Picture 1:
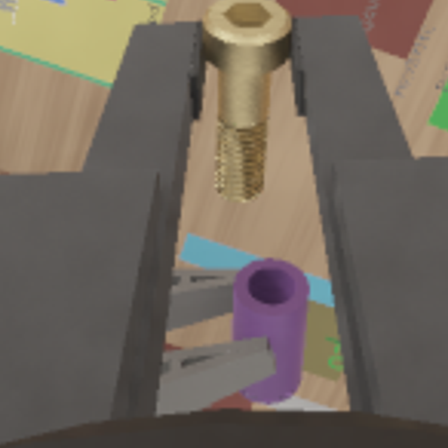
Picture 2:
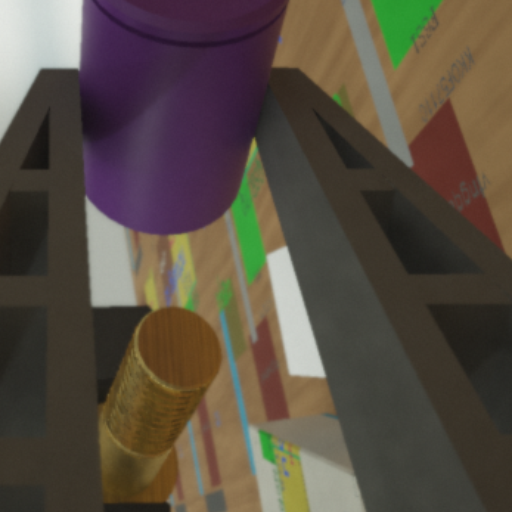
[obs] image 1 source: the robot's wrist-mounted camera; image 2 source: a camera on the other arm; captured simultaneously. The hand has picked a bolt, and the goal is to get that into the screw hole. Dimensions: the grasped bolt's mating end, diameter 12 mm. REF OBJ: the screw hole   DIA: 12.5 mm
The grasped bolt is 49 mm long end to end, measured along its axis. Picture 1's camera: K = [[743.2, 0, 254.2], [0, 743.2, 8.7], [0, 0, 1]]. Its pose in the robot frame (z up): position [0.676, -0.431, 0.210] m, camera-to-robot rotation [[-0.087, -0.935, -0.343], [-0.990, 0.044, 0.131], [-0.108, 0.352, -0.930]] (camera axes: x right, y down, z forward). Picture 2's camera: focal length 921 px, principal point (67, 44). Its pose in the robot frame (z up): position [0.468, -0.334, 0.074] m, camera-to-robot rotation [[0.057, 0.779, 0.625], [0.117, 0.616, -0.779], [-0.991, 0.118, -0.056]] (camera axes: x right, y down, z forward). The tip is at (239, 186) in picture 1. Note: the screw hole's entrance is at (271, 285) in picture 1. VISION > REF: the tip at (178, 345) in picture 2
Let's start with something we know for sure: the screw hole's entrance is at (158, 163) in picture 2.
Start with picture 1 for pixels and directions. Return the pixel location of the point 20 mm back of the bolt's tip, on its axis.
(242, 122)
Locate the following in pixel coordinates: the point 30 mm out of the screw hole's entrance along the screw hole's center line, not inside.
(277, 189)
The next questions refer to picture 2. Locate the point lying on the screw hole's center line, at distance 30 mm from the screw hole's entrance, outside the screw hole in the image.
(139, 294)
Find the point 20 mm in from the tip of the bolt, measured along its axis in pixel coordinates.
(147, 407)
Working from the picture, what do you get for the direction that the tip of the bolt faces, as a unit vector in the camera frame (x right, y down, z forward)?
[0.14, -0.69, -0.71]
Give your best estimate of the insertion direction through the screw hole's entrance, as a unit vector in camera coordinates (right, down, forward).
[0.02, -0.70, -0.72]
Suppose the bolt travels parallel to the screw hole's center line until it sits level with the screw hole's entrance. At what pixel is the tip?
(204, 229)
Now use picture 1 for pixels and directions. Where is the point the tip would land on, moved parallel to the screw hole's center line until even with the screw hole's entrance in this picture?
(236, 272)
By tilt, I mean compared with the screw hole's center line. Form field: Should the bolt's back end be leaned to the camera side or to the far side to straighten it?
The back end should be leaned 7.1° to the far side.
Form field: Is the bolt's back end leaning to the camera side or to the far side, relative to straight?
The back end leans 7.1° to the camera side.
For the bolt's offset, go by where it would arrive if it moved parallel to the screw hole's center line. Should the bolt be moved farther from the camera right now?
No
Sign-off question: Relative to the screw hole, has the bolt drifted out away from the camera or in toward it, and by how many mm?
Out away from the camera, 4.0 mm
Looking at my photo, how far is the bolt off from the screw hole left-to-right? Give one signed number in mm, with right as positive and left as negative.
-9.0 mm
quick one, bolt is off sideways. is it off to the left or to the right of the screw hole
to the left
